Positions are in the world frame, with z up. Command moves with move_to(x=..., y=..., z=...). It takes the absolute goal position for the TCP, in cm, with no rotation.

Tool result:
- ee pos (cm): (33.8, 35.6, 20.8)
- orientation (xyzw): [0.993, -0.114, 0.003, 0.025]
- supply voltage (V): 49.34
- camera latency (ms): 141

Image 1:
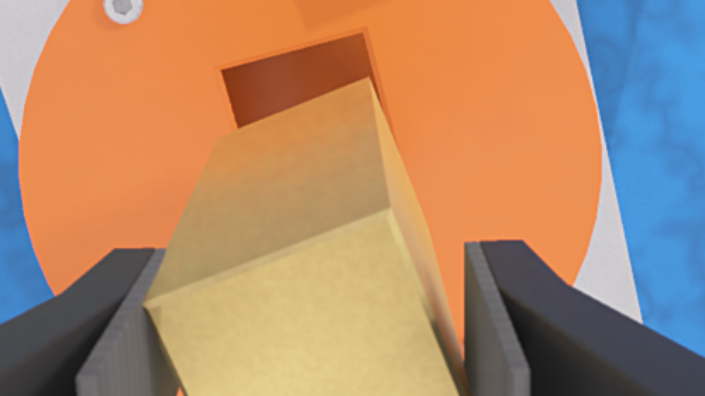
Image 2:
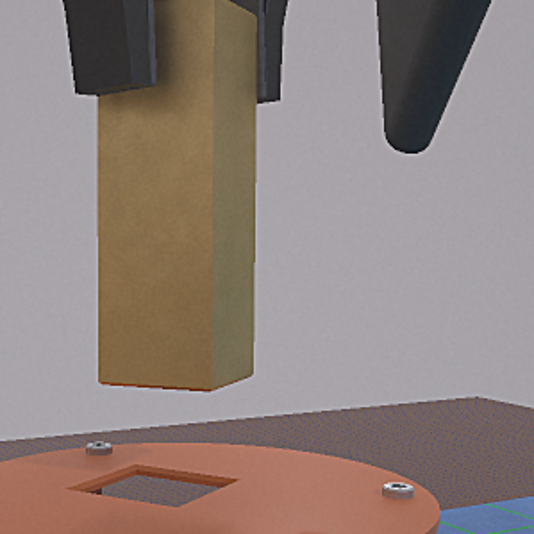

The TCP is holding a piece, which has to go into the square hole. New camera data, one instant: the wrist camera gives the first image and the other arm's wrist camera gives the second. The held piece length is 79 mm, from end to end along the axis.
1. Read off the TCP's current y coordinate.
35.6 cm

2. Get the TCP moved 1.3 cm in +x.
move_to(x=35.1, y=35.6, z=20.8)
